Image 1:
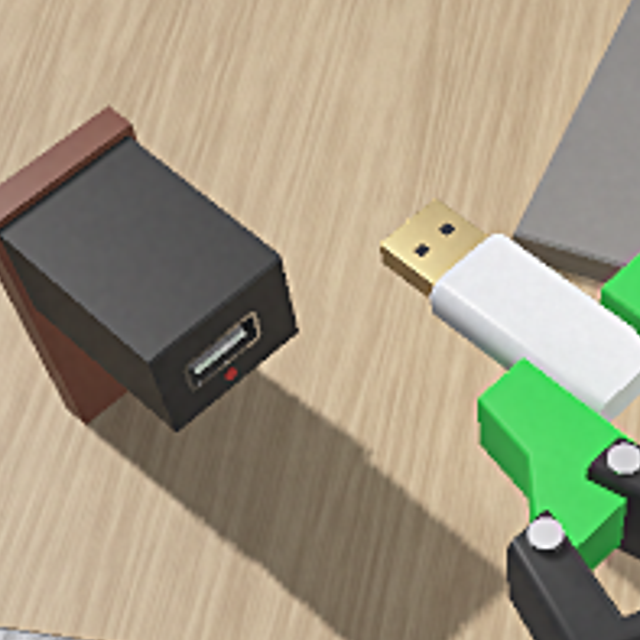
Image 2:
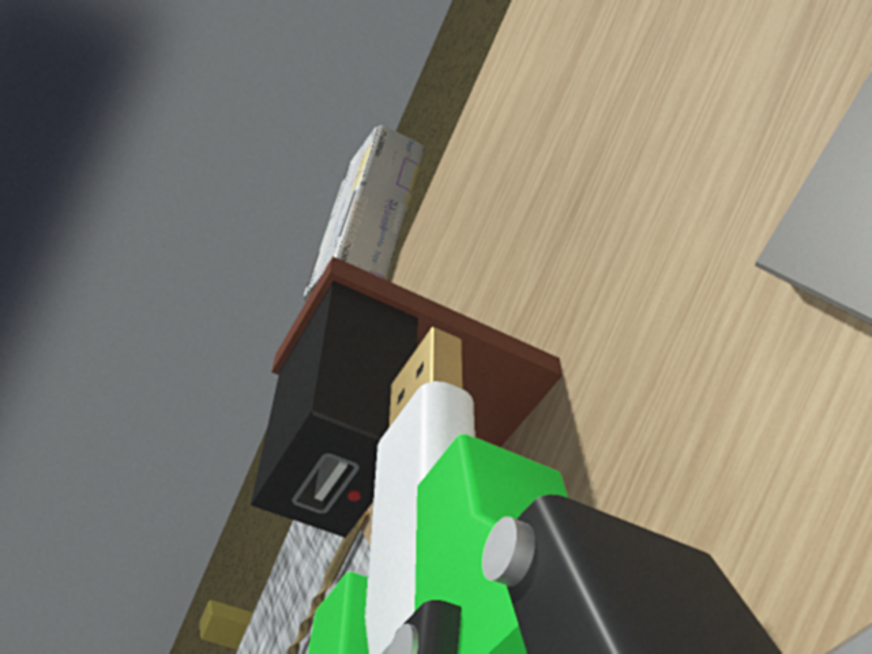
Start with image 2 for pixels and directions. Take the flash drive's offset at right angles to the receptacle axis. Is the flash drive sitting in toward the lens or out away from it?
in

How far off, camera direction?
31 mm too close to the camera.

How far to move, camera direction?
31 mm away from the camera.

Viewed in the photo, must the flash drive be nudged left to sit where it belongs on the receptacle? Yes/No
Yes

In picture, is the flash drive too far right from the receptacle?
Yes

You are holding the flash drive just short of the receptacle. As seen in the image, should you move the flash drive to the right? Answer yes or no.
No
